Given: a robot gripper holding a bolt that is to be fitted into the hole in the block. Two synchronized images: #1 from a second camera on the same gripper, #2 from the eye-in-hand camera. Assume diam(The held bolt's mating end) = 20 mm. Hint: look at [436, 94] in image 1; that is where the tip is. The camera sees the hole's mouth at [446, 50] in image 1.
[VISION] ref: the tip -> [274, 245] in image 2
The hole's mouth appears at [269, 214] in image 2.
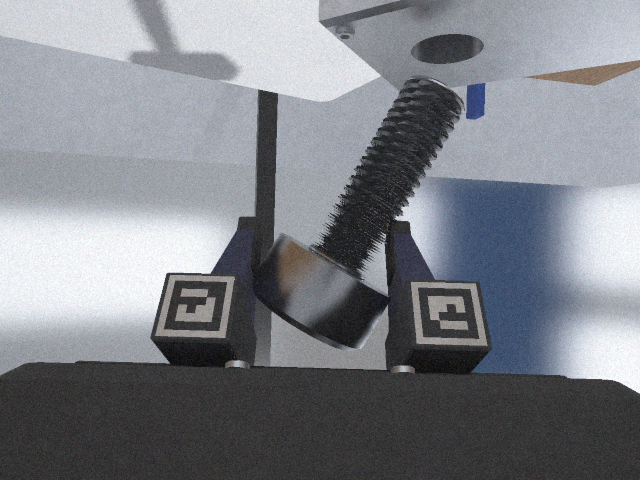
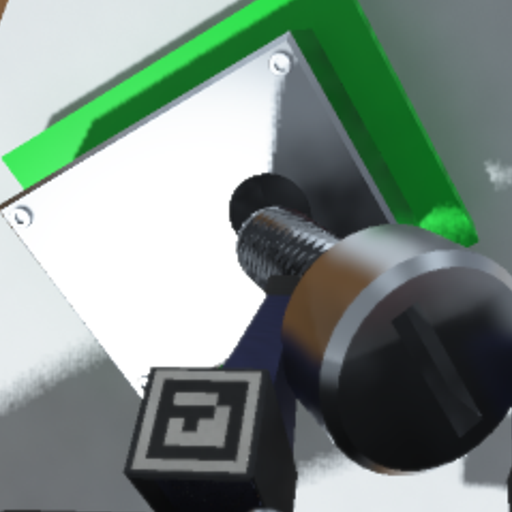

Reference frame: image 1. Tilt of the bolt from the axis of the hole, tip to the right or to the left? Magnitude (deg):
right, 28 deg
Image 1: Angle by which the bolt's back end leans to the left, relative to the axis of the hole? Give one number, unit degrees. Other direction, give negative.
28
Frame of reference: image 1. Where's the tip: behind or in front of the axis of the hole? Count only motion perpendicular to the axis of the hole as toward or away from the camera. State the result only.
in front
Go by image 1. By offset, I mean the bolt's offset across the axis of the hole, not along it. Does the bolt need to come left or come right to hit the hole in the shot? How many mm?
Right, 2.6 mm
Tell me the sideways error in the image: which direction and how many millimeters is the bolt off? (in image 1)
Left, 2.6 mm
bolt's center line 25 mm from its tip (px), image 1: [393, 167]
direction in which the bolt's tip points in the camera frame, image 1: [0.51, -0.86, -0.01]
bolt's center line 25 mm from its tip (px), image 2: [313, 275]
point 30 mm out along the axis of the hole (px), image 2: [244, 248]
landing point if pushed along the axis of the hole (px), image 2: [284, 228]
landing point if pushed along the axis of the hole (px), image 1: [437, 44]
